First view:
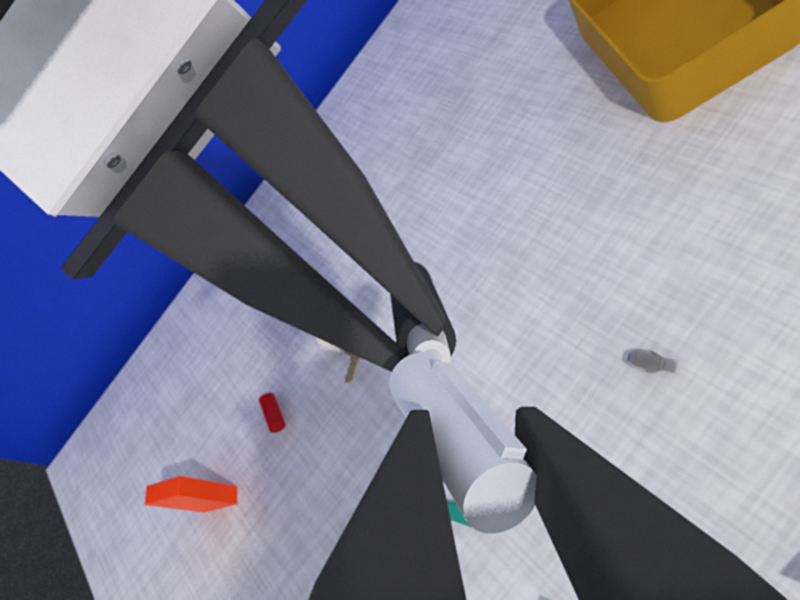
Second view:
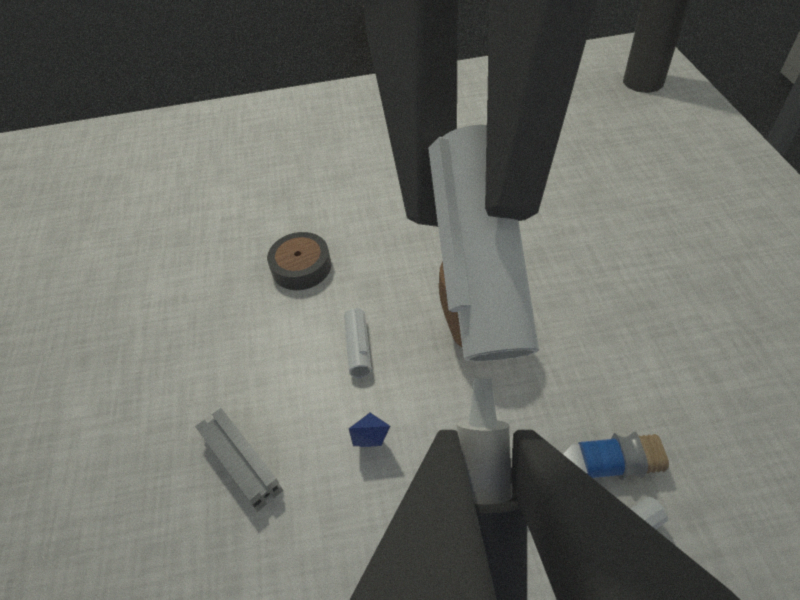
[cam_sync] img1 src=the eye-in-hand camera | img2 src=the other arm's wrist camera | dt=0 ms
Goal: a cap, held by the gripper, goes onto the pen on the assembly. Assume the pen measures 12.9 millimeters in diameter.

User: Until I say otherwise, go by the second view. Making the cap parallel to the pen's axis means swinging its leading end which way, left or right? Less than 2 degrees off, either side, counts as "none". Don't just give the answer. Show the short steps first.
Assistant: Leading end at (501, 355)
50 mm back along its center line: (471, 146)
If it were straight, that would be at (501, 124)
The difference has a component of 30.4 px left
At about 4.48 px/mm, that's 30.4 / 4.48 = 6.8 mm
Its rear end leans asin(6.8 / 50) = 8° that way, so its leading end points right
So: Left
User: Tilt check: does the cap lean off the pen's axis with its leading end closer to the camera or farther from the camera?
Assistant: Closer
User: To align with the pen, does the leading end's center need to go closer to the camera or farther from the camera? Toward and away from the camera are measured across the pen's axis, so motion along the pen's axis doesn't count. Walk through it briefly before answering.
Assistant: The second view: leading end at (501, 355), pen at (482, 377)
The first view: leading end at (417, 379), pen at (435, 372)
Let g be the gap along the axis, d the offset away from the second view's camera, and s the offset to the right in the second view
s ≈ 4.0 mm
In the second view it looks 4.8 mm out along the axis: 0.99 g + 0.15 d = 4.8
In the first view it looks 0.6 mm out along the axis: 0.38 g + 0.85 d + 0.36 s = 0.6
Solving: g = 5.4 mm, d = -3.4 mm
So: Farther
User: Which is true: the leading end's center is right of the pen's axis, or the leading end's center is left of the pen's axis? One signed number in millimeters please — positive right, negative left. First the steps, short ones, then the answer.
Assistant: Leading end at (501, 355), pen at (482, 377)
Gap along the axis ≈ 5.4 mm
Pushed straight on, it lands at (501, 380)
Its miss has a component of 18.6 px right
Scale that way ≈ 4.61 px/mm
Offset = 18.6 / 4.61 = 4.0 mm
So: 4.0
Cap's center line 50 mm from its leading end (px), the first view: (500, 495)
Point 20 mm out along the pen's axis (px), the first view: (443, 402)
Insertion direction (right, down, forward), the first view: [-0.03, -0.24, 0.97]
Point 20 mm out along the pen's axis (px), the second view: (482, 288)
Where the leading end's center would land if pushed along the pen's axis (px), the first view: (416, 372)
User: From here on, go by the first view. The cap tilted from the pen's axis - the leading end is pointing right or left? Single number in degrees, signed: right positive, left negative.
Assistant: -13
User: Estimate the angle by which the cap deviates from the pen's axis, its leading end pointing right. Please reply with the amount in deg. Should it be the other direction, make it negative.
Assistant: -13
